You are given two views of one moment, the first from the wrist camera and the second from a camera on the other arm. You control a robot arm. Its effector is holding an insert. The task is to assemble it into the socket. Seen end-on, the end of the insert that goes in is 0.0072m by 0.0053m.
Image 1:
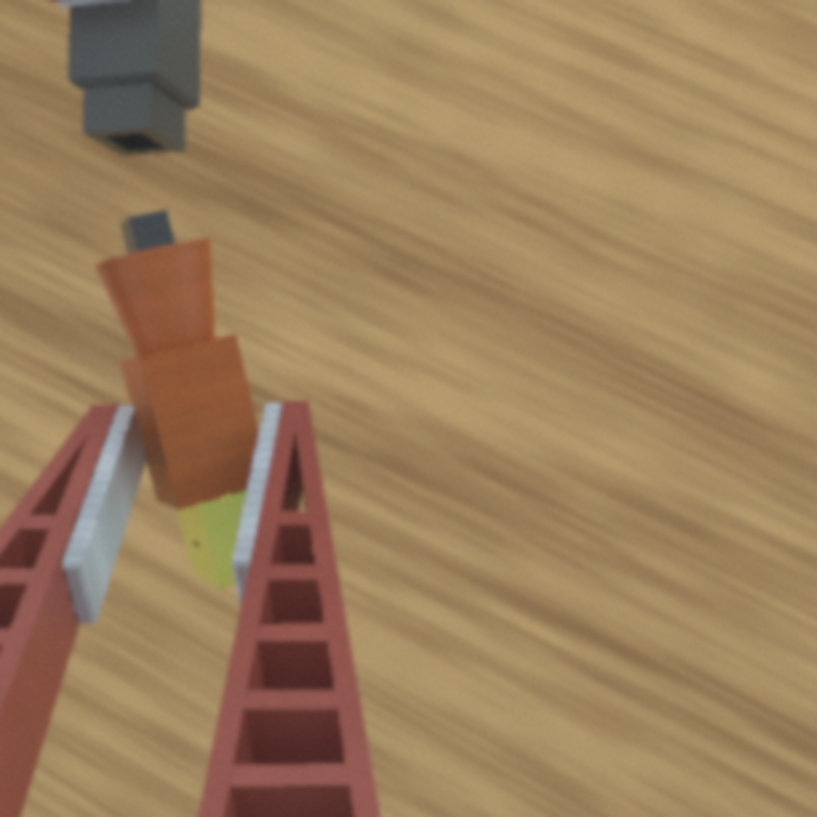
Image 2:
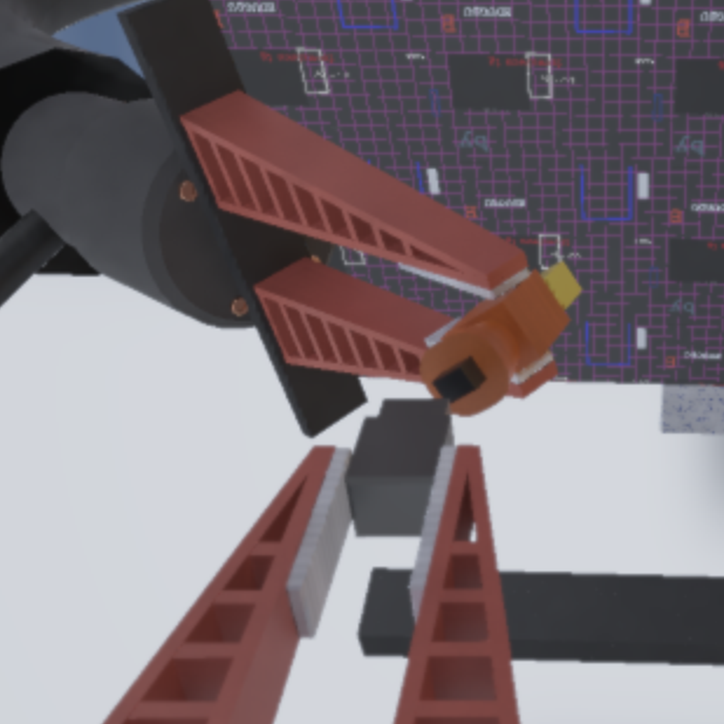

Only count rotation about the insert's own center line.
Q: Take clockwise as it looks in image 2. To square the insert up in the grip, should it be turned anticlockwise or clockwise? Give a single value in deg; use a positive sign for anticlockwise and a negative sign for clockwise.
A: -25.2
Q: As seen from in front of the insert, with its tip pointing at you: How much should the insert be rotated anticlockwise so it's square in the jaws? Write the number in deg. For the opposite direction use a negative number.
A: -25.2
